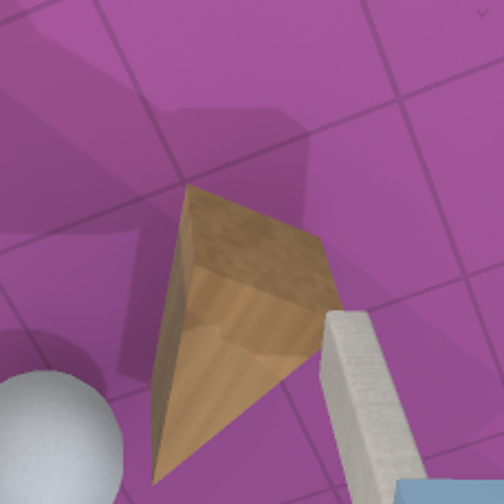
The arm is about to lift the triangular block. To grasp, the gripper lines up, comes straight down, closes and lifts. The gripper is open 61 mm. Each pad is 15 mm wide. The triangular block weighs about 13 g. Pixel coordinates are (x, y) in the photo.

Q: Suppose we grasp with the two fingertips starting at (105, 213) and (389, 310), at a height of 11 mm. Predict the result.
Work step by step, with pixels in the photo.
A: Way in: clear.
The fingers overlap it by 17 mm from their tips.
Width at the pads: 30 mm
Once gripped, the pads press on it head-on.
Weight: about 13 g
Center of mass: (223, 314), 13 mm horizontally from the middle of where it's gripped
The pads can hold that.
Answer: It's held firmly, and lifts cleanly.
